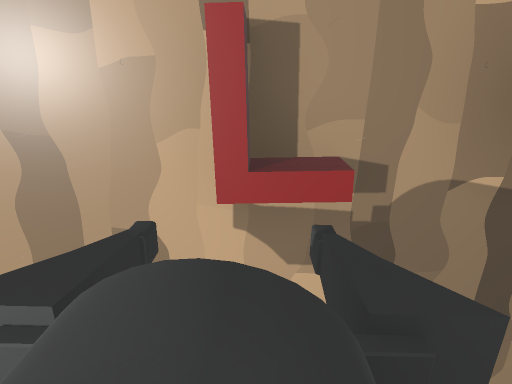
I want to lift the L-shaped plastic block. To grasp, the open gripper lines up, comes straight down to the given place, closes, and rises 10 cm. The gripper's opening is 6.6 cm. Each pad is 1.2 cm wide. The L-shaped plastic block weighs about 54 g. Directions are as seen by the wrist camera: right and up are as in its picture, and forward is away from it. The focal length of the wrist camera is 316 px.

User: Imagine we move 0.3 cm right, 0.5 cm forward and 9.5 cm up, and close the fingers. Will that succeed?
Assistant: Yes.
